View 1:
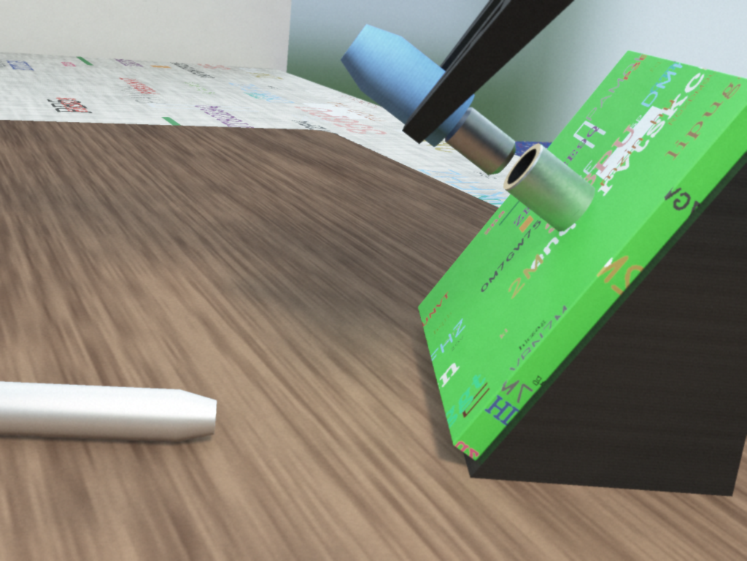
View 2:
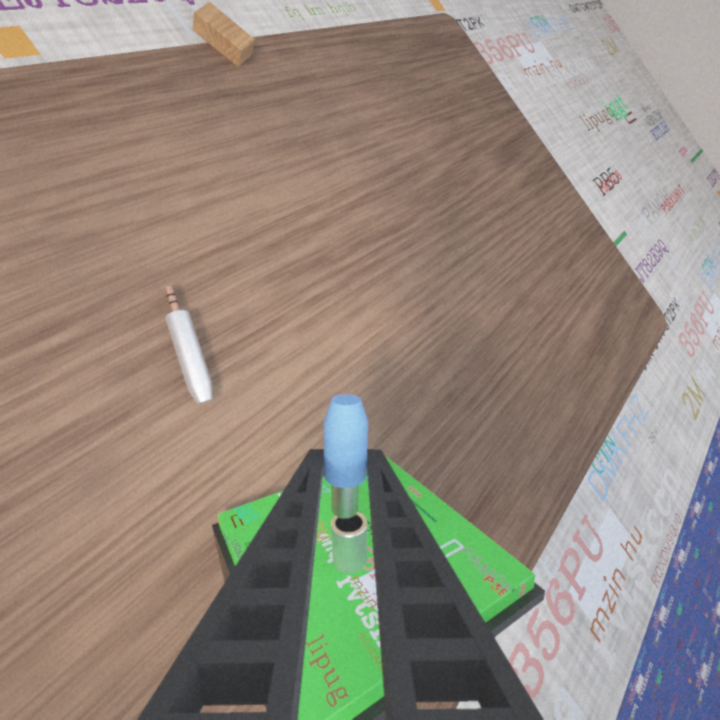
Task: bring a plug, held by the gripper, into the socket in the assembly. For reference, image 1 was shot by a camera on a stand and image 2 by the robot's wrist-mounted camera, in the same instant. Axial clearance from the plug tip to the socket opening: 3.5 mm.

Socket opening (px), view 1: [521, 166]
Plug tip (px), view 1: [506, 161]
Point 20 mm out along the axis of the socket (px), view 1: [447, 108]
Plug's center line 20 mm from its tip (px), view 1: [430, 102]
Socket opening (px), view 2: [348, 522]
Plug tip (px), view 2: [344, 512]
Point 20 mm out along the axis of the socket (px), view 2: [347, 470]
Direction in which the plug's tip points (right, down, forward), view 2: [-0.02, 0.96, 0.28]
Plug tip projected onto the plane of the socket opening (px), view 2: [345, 521]
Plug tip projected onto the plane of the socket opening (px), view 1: [518, 171]
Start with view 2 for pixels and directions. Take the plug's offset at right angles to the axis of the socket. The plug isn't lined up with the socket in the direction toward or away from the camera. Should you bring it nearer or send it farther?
Nearer
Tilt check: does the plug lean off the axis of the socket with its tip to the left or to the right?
Left
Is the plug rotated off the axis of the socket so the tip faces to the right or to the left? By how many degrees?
Left, 2.2°
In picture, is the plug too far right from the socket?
No
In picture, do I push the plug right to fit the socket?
Yes
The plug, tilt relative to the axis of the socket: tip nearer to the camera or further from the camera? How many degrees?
Nearer, 1.5°
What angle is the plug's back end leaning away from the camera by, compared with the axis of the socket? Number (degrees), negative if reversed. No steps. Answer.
1.5
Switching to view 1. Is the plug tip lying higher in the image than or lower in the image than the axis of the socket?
Lower
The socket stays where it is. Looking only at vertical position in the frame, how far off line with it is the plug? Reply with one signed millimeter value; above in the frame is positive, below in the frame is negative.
-1.3 mm
